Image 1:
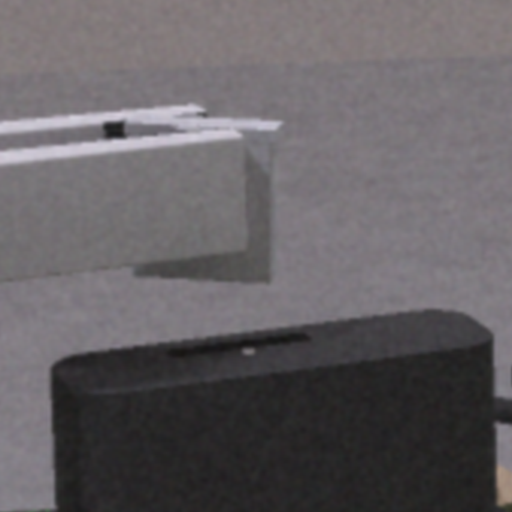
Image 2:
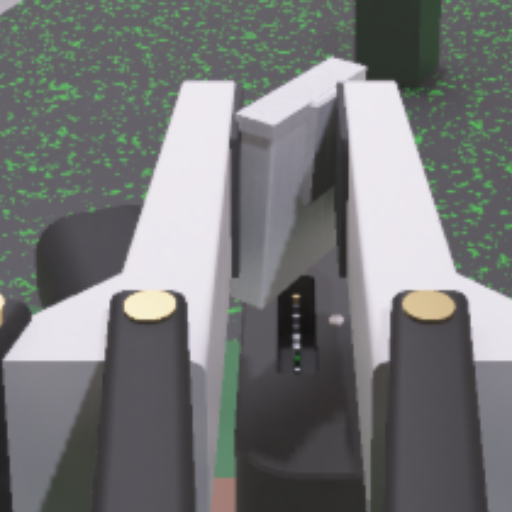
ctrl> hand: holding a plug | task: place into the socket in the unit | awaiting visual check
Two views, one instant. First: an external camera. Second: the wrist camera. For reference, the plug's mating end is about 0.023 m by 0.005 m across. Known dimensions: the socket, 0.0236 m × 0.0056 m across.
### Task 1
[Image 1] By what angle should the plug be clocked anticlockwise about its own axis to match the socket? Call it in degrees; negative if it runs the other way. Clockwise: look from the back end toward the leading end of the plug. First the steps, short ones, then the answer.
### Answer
Across its leading end, its midline runs from [135, 272] to [274, 280]
Matched to the socket, that would run from [134, 283] to [273, 268]
So it's rolled about 31° clockwise
=> 31
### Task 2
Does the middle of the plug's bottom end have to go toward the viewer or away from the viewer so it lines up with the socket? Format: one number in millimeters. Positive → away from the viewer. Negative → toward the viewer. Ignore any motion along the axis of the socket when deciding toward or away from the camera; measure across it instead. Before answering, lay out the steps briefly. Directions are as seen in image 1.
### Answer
Image 1: leading end at [204, 276], socket at [238, 345]
Image 2: leading end at [291, 266], socket at [296, 321]
Let g be the gap along the axis, d the offset away from image 1's camera, and s the offset to the right in image 1
s ≈ -5.0 mm
In image 1 it looks 11.3 mm out along the axis: 0.97 g + 0.26 d = 11.3
In image 2 it looks -0.8 mm across the axis (right is positive): -0.97 d + 0.26 s = -0.8
Solving: g = 11.8 mm, d = -0.5 mm
=> 0.5
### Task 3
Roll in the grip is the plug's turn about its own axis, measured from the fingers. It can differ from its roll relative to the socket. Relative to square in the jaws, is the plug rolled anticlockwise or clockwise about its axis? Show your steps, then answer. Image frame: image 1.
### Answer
Across its leading end, its midline runs from [135, 272] to [274, 280]
Square in the fingers, that would run from [134, 283] to [273, 268]
So it's rolled about 31° clockwise
=> Clockwise
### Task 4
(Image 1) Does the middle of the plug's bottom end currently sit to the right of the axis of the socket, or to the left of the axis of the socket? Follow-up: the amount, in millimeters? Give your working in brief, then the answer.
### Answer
Leading end at [204, 276], socket at [238, 345]
Gap along the axis ≈ 11.9 mm
Pushed straight in, it lands at [207, 347]
Its miss has a component of 31.5 px to the left
Scale that way ≈ 6.24 px/mm
Offset = 31.5 / 6.24 = 5.0 mm
=> Left, 5.0 mm
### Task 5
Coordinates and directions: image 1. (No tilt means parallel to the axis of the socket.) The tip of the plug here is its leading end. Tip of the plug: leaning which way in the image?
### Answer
Left
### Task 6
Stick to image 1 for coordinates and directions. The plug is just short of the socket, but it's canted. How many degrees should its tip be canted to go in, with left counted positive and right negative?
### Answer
-2°
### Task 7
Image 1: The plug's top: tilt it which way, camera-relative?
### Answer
Away from the camera.
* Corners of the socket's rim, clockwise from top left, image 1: [163, 349], [303, 332], [314, 340], [172, 358]
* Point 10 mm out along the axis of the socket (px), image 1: [236, 285]
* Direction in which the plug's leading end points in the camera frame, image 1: [-0.03, 0.98, 0.19]
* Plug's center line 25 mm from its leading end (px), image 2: [304, 94]
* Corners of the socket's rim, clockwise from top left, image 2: [277, 275], [314, 275], [318, 374], [276, 374]
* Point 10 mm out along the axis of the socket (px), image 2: [296, 258]
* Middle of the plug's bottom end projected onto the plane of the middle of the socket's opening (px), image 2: [291, 343]
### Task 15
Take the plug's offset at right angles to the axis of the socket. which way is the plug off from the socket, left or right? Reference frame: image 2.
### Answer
left
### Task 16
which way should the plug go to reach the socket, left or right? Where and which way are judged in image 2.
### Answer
right
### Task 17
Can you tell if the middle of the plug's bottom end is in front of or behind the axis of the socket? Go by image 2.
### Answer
In front
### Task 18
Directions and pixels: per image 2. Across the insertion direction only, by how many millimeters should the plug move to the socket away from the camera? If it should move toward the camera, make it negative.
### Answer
+5.0 mm
